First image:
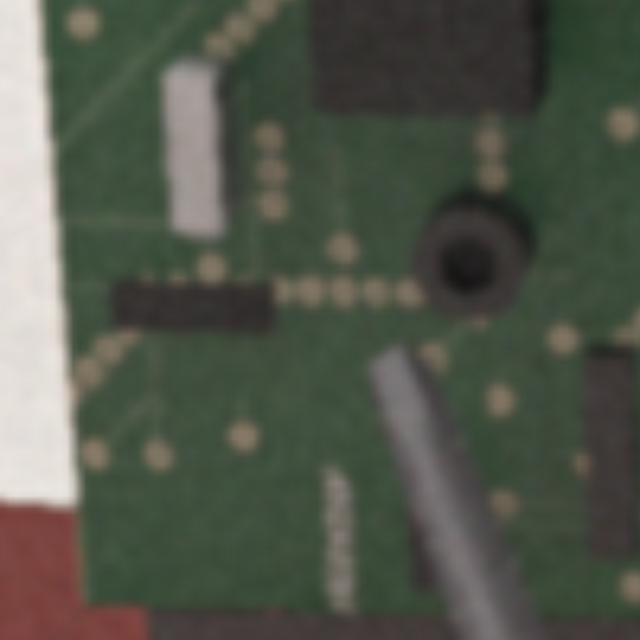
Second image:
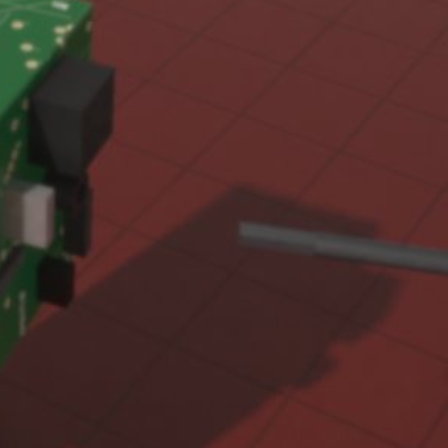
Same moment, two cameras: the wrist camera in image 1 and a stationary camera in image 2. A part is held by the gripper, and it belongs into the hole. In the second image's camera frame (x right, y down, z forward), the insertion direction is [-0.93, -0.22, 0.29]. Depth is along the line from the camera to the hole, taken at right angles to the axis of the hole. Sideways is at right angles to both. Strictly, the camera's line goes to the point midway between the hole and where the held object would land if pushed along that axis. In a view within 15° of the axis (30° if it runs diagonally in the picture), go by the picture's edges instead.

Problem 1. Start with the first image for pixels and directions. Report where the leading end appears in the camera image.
[401, 377]

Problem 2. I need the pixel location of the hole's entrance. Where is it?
[467, 266]

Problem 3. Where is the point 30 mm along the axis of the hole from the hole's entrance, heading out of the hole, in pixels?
[372, 435]

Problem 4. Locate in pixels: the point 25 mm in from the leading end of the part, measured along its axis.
[480, 582]

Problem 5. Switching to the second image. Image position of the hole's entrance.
[81, 193]

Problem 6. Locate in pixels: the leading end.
[238, 232]

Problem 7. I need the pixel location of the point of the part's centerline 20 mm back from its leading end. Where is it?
[390, 254]

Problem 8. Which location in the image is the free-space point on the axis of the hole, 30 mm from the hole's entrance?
[295, 251]

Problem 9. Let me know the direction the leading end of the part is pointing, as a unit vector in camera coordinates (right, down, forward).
[-0.99, -0.14, 0.02]

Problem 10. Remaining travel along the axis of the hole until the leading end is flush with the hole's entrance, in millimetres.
22 mm

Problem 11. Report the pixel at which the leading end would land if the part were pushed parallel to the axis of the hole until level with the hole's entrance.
[81, 189]

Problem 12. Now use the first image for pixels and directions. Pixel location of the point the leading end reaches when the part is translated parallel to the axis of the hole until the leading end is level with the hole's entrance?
[469, 256]

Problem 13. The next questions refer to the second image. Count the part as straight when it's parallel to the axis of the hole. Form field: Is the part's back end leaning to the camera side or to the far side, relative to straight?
The back end leans 15° to the far side.

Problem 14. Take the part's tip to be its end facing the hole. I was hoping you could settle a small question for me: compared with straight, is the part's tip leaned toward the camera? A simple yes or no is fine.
Yes

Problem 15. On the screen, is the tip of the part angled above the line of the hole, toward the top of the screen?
No

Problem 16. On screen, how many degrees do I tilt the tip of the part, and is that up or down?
7°, up

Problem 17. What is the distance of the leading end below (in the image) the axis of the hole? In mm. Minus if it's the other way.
0

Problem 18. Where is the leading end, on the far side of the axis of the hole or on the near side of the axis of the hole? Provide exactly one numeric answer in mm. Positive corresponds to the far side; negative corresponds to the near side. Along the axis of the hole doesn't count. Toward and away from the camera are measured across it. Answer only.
0
